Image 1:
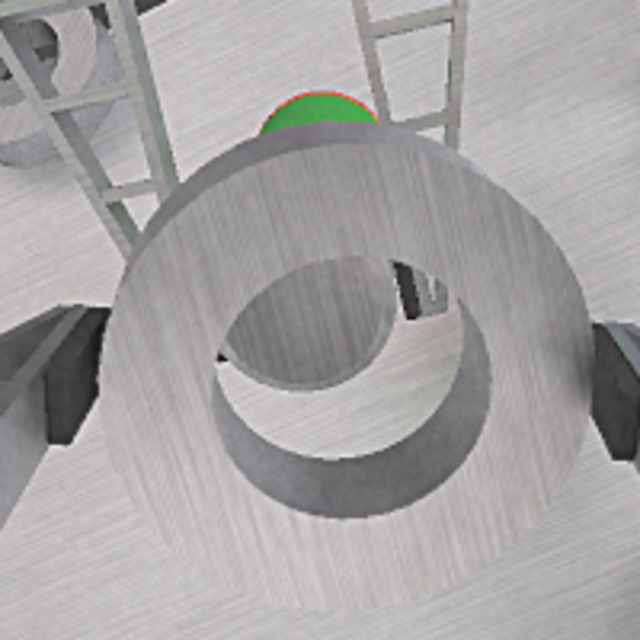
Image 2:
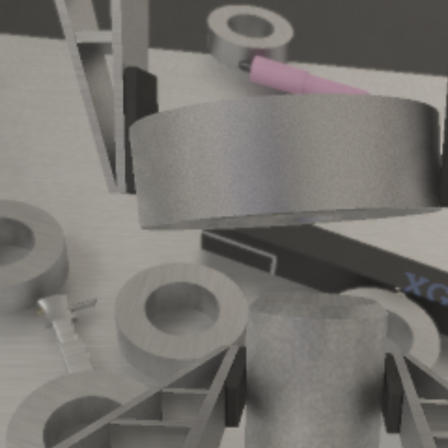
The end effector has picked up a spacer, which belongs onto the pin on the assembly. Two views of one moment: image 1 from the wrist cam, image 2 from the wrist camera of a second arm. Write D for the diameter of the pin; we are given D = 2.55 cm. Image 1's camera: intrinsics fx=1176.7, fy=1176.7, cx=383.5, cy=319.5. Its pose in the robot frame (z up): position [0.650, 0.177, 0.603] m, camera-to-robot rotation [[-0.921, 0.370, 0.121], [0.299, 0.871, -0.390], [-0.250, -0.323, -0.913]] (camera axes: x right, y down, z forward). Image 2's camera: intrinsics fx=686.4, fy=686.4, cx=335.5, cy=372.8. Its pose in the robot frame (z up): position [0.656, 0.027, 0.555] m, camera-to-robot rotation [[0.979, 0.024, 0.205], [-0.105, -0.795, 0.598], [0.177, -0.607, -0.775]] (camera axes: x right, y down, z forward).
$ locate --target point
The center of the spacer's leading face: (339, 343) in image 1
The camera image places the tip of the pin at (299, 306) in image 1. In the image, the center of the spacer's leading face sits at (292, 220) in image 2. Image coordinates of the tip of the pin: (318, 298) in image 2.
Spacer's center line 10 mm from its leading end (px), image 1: (348, 372)
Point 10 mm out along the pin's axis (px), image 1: (295, 331)
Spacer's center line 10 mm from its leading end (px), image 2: (288, 162)
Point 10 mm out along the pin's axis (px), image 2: (320, 242)
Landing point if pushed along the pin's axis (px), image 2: (290, 296)
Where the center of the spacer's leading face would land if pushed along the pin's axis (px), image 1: (341, 309)
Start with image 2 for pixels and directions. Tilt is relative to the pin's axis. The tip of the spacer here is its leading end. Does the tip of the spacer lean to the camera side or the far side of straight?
It leans to the camera side, by 1.6°.
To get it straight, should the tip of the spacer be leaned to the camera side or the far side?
Lean it 1.6° to the far side.
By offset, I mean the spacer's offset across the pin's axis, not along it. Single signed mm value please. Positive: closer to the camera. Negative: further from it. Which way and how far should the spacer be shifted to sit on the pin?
1.7
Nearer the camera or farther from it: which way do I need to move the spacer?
Nearer the camera.
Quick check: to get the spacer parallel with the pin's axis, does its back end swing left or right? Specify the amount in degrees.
6.3° right
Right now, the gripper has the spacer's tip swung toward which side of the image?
Right
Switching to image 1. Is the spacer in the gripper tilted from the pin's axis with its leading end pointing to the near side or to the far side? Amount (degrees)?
0.8° to the far side
